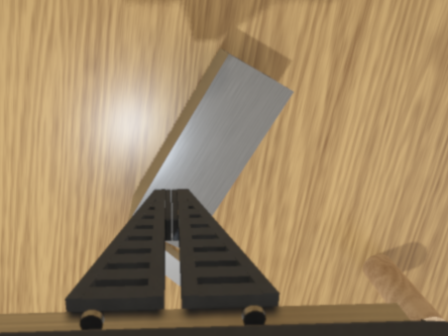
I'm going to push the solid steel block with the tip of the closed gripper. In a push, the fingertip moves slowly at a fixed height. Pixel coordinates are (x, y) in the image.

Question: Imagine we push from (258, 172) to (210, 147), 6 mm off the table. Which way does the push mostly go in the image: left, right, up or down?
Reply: left

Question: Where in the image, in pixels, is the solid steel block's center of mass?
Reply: (204, 149)

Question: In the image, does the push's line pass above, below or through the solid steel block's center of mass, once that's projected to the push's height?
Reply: Through it

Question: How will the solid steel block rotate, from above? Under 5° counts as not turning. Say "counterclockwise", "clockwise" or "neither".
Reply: neither
